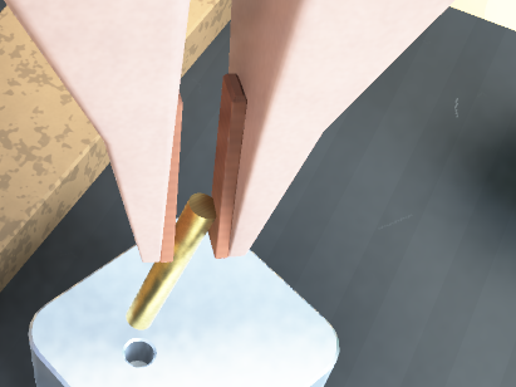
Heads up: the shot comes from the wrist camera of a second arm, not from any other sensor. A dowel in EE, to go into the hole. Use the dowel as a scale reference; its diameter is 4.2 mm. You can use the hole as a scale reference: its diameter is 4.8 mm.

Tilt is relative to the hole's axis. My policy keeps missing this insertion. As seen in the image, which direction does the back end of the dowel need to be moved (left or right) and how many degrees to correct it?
Left, 16 degrees
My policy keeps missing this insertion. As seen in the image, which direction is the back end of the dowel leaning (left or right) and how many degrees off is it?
Right, 16 degrees
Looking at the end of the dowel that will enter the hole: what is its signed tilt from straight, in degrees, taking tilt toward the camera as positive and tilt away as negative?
4°
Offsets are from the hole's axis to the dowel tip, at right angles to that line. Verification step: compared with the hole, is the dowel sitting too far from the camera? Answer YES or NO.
YES
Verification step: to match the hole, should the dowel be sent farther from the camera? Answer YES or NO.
NO
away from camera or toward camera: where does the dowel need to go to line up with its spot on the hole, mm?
toward camera, 1.0 mm
